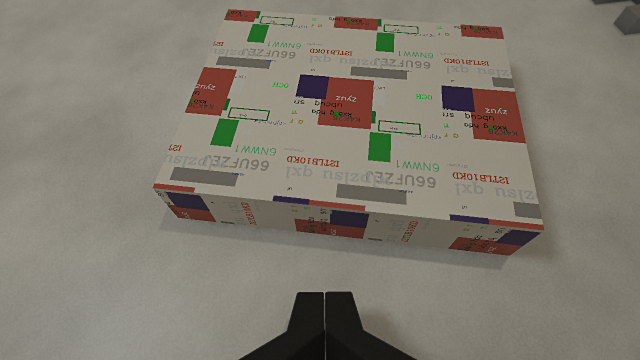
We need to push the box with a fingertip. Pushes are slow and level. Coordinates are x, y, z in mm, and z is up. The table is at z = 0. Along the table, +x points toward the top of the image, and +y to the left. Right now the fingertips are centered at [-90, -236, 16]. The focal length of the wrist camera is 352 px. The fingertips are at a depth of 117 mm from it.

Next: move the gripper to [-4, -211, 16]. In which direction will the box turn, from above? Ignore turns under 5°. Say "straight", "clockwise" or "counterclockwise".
clockwise

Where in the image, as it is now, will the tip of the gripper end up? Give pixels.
[269, 110]

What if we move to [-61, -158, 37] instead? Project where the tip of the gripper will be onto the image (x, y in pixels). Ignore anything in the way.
[86, 201]
